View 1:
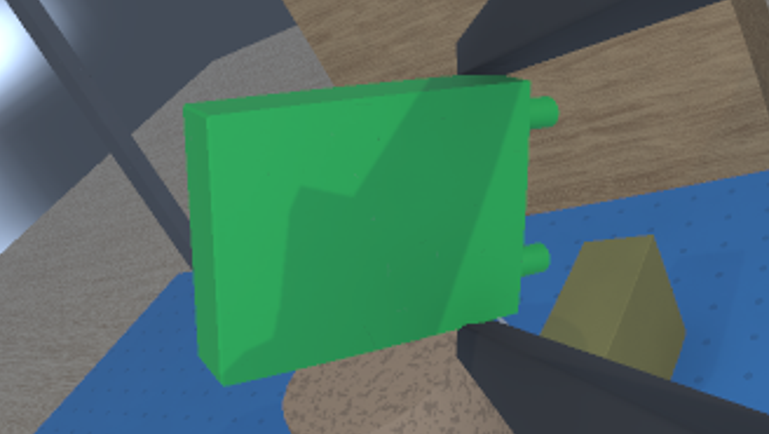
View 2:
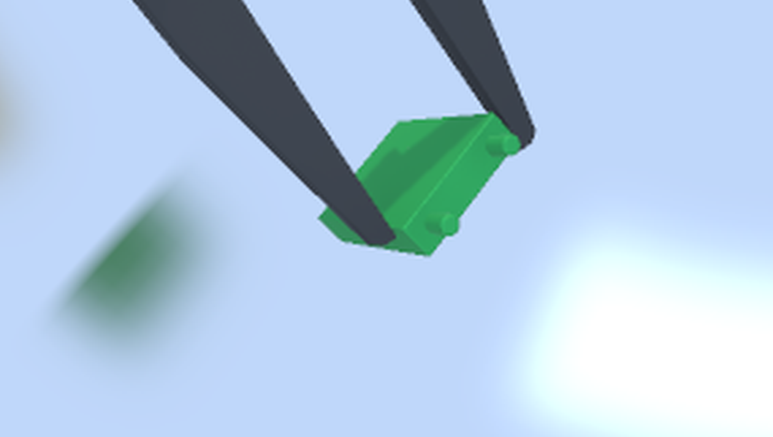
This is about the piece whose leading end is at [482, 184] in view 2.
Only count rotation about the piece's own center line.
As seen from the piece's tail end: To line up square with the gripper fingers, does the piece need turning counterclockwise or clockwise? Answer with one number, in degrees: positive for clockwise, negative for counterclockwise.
-15
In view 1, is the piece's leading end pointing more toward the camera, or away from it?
away
